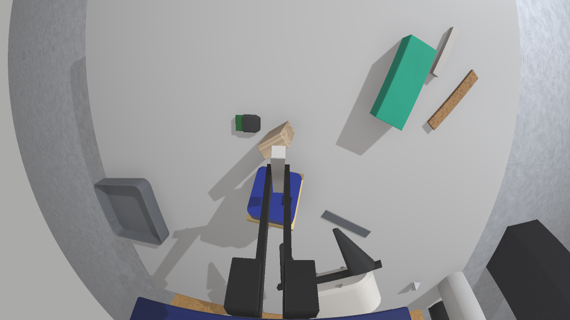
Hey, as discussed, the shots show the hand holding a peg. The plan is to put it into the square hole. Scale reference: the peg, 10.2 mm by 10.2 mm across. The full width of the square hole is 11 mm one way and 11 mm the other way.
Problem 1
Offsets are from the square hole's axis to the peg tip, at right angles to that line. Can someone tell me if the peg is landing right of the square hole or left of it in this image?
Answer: It's landing left of it.
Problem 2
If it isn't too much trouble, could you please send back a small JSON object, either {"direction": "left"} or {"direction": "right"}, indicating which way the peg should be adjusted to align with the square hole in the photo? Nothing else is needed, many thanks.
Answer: {"direction": "right"}
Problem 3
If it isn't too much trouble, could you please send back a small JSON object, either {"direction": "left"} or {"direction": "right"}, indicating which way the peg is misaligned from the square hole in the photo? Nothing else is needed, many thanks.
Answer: {"direction": "left"}
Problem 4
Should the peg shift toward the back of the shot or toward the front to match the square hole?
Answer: Toward the front
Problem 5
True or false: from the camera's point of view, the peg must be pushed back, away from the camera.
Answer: False
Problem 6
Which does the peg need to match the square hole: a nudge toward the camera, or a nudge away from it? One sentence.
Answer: It needs a nudge toward the camera.
